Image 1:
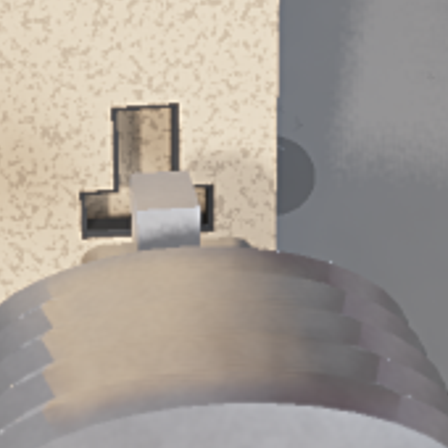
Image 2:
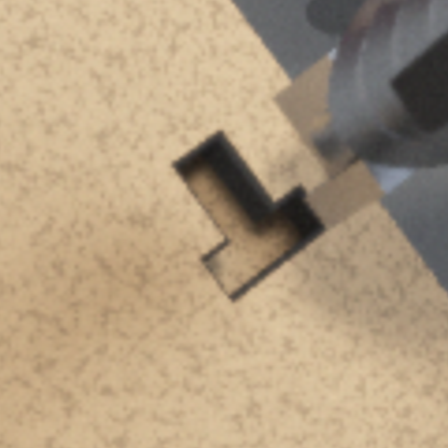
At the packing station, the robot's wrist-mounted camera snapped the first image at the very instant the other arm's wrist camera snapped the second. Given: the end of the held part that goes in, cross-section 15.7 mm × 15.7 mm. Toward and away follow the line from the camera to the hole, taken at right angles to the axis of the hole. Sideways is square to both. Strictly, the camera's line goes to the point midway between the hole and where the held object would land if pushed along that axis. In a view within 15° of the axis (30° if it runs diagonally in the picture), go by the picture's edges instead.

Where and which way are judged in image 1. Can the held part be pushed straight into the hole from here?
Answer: Yes. It's lined up and straight, so guide it straight in.
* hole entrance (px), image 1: [146, 171]
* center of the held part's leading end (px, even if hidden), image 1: [159, 234]
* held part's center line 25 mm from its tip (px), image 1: [178, 315]
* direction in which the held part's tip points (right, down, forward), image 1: [0.05, -0.41, 0.91]
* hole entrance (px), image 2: [239, 205]
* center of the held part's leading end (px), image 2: [331, 140]
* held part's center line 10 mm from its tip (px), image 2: [372, 111]
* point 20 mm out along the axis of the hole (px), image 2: [311, 153]
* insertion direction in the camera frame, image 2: [-0.47, 0.26, 0.84]
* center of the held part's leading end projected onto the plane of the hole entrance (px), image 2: [239, 206]
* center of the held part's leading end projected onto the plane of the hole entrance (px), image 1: [145, 172]
